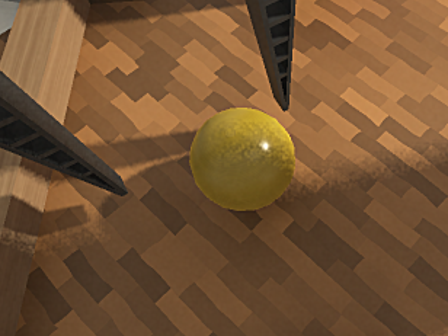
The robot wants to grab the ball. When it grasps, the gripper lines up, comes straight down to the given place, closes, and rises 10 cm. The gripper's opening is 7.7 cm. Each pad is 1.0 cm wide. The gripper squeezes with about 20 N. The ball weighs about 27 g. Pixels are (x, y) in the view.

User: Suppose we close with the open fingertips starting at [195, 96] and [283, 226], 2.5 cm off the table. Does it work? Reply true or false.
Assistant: true
